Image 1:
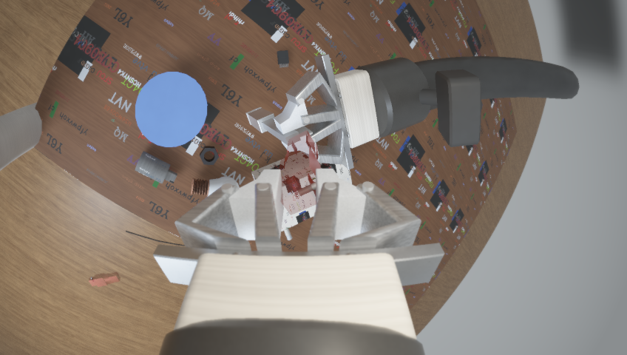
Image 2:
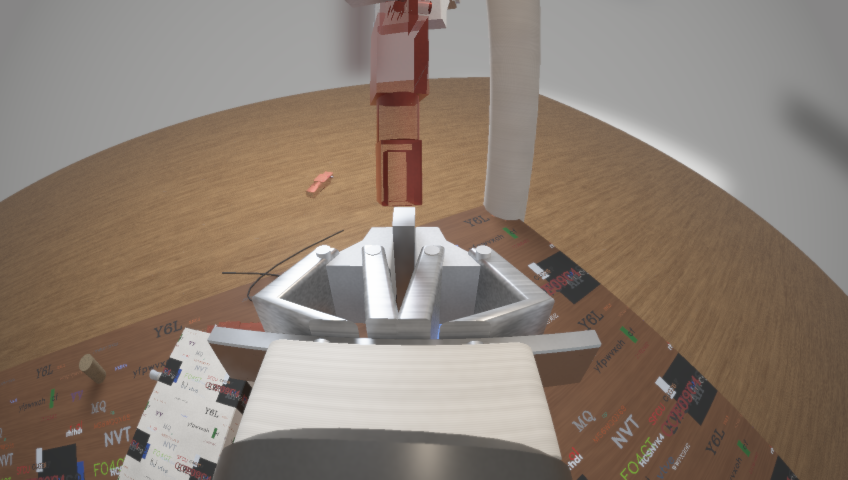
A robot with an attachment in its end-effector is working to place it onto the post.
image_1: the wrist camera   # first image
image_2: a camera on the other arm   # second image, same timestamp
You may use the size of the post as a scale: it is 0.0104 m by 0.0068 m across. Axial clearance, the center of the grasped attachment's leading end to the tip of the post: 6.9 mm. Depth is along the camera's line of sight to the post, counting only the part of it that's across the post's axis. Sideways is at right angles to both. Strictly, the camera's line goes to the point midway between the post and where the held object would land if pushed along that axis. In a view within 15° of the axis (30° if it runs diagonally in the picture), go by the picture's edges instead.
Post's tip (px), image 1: (293, 138)
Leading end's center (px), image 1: (301, 141)
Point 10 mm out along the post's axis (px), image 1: (298, 142)
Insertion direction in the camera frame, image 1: [-0.44, -0.37, 0.82]
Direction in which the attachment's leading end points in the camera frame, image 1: [-0.01, -0.52, 0.85]
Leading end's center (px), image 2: (398, 203)
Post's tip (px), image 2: (404, 216)
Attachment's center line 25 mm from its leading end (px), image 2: (397, 119)
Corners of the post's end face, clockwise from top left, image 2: (394, 207), (414, 207), (414, 226), (392, 226)
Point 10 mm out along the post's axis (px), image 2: (403, 188)
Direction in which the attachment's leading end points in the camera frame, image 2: [0.01, 0.98, 0.21]
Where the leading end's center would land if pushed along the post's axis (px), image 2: (398, 222)
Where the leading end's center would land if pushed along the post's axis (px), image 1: (297, 138)

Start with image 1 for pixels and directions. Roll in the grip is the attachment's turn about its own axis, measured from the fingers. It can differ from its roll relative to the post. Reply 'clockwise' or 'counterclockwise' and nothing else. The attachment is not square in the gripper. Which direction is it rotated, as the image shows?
counterclockwise

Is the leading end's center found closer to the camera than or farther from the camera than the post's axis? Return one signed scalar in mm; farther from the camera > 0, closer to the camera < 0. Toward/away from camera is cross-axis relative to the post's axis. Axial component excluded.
+3.1

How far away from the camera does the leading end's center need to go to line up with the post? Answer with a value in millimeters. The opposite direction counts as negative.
-3.1

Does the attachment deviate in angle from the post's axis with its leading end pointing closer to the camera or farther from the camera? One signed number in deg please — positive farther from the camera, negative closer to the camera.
+16.8

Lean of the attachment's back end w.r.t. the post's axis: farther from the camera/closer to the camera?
Closer

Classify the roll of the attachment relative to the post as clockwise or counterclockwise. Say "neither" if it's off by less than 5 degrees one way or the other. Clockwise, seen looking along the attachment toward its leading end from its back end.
Counterclockwise

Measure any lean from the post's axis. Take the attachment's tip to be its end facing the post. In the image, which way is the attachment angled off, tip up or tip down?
Tip up

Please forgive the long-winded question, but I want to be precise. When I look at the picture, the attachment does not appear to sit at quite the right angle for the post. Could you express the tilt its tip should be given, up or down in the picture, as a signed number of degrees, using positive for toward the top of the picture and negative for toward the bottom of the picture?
-20.7°
